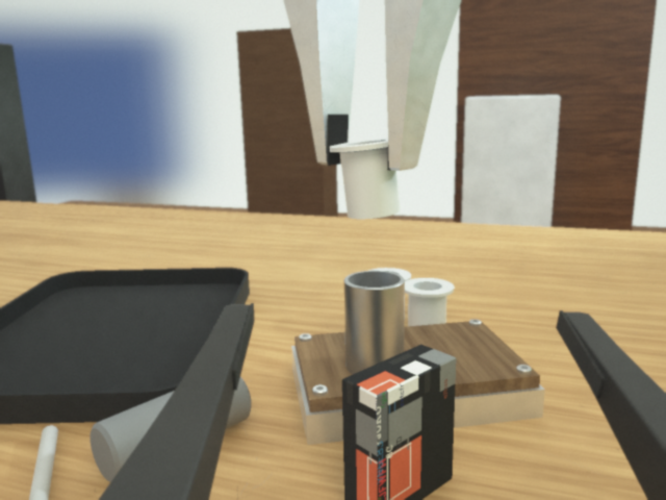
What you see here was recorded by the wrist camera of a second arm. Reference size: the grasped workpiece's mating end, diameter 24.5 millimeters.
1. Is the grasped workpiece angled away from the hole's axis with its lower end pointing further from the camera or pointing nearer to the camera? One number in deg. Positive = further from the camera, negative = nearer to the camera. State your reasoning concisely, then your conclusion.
If it were straight, the grasped workpiece would be seen about 79° from end-on
It's seen about 79° from end-on
Its rear end leans 79 - 79 = 0°
=> 0
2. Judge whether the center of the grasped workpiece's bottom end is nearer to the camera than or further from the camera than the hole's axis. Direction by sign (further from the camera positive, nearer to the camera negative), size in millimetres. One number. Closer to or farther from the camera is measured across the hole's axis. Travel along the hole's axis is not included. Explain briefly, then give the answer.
Lower end at (373, 213), hole at (374, 279)
Gap along the axis ≈ 31.9 mm
Pushed straight in, it lands at (374, 279)
Its miss has a component of 0.0 px nearer to the camera
Scale that way ≈ 0.65 px/mm
Offset = 0.0 / 0.65 = 0.0 mm
=> 0.0
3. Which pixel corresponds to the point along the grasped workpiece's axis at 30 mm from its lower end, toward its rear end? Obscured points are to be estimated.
(366, 147)
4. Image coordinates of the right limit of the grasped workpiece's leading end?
(400, 210)
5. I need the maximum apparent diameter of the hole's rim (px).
52 px
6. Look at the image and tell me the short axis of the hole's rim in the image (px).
16 px
